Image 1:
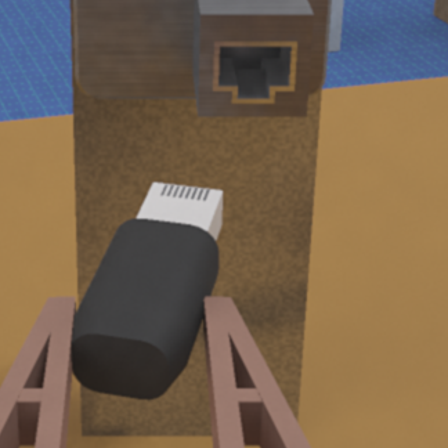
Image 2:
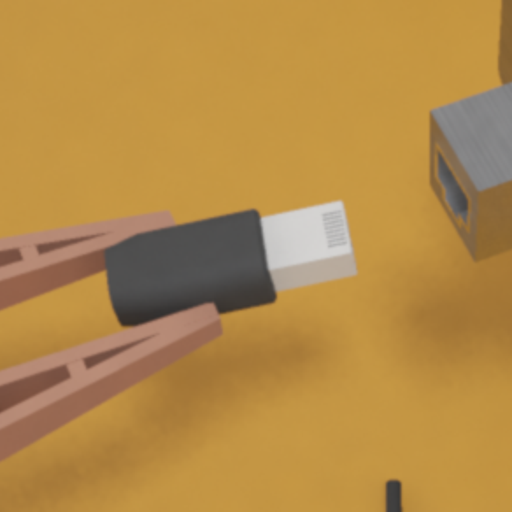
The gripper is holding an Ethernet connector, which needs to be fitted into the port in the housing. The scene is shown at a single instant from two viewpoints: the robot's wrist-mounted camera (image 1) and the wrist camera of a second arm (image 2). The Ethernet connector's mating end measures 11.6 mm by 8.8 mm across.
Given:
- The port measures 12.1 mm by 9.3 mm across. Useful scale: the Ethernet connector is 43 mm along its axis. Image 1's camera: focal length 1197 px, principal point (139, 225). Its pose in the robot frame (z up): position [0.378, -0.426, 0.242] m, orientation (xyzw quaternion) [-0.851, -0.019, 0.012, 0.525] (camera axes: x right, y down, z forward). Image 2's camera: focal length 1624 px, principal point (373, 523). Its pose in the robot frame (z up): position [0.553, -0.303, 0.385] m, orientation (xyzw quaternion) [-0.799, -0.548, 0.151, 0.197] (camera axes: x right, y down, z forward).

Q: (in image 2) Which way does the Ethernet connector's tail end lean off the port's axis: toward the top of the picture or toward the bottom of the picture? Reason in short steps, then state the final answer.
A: Leading end at (349, 237)
30 mm back along its center line: (185, 272)
If it were straight, that would be at (191, 293)
The difference has a component of 22.2 px toward the top of the picture
At about 5.75 px/mm, that's 22.2 / 5.75 = 3.9 mm
Its tail end leans asin(3.9 / 30) = 7° that way, so its leading end points toward the bottom of the picture
=> Up
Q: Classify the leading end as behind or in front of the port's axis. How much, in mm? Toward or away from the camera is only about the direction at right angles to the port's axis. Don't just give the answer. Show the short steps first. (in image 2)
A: Image 2: leading end at (349, 237), port at (452, 187)
Image 1: leading end at (188, 202), port at (254, 66)
Let g be the gap along the axis, d the offset away from image 2's camera, and s the offset downward in image 2
s ≈ 2.1 mm
In image 2 it looks 20.0 mm out along the axis: 0.96 g + 0.28 d = 20.0
In image 1 it looks -16.2 mm across the axis (right is positive): -0.8 d + 0.59 s = -16.2
Solving: g = 14.5 mm, d = 21.8 mm
=> Behind, 21.8 mm
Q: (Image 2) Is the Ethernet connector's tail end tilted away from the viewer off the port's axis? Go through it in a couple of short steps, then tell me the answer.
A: If it were straight, the Ethernet connector would be seen about 78° from end-on
It's seen about 92° from end-on
Its tail end leans 92 - 78 = 14° away from the viewer, so its leading end points toward the viewer
=> Yes
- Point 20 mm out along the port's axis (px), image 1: (265, 109)
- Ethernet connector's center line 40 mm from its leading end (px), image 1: (125, 352)
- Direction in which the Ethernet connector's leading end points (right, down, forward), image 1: [0.25, -0.53, 0.81]
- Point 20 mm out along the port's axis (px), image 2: (341, 227)
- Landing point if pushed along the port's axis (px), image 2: (424, 211)
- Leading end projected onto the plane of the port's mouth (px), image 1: (185, 167)
